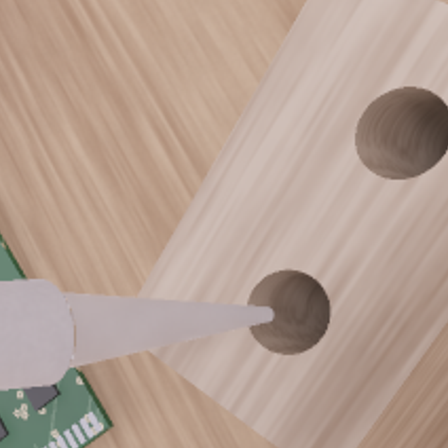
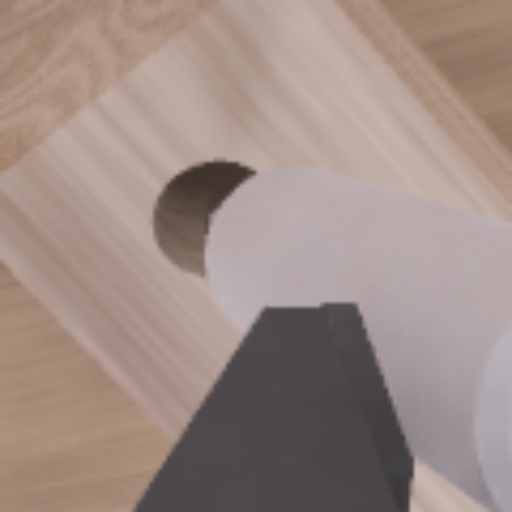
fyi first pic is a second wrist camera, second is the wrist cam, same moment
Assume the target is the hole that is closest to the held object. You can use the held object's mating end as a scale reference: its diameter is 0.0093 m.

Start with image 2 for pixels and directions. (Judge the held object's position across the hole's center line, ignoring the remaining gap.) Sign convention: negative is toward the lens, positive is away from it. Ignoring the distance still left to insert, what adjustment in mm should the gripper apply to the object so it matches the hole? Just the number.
1.1
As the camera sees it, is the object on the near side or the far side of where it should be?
the near side
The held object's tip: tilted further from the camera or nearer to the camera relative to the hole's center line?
further
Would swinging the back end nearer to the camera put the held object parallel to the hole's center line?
no
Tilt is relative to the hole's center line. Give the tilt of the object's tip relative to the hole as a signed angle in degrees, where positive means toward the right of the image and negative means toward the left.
-7°
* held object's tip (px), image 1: (267,314)
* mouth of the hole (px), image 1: (287,312)
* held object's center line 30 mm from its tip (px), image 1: (56,331)
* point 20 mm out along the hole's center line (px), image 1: (197,312)
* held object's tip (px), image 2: (221,219)
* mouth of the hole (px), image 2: (216,219)
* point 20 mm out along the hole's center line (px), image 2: (246,329)
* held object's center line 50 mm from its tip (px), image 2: (351,283)
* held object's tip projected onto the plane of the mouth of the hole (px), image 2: (218,207)
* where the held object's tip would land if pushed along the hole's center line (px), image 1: (278,314)
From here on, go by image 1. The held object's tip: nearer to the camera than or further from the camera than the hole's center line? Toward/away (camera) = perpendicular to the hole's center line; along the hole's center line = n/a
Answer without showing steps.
further
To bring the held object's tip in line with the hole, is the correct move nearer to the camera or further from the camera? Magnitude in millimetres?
nearer, 1.1 mm
